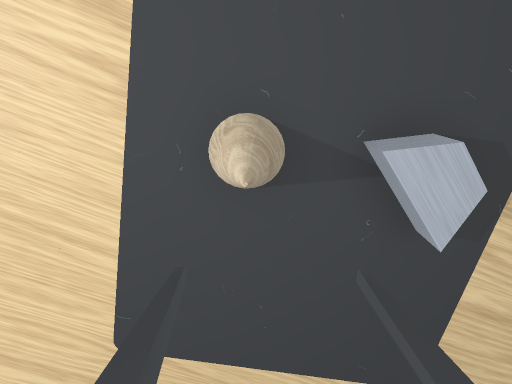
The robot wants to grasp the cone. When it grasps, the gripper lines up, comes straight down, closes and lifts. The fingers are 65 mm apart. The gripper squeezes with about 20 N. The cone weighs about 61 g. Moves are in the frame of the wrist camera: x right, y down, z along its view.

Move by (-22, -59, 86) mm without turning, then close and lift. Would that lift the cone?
No

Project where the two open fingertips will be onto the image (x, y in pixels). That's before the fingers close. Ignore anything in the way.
(181, 148) and (281, 151)

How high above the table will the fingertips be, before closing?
59 mm

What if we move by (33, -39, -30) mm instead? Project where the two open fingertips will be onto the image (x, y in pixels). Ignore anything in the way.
(278, 162) and (505, 169)

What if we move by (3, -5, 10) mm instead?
(198, 253) and (356, 257)

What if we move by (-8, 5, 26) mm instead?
(182, 270) and (322, 273)

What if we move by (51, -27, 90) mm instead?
(293, 196) and (390, 199)

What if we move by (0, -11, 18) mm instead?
(195, 237) and (343, 241)

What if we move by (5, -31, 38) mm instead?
(213, 191) and (343, 195)

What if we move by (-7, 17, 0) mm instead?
(166, 317) and (338, 320)

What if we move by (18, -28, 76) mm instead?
(241, 196) and (346, 199)
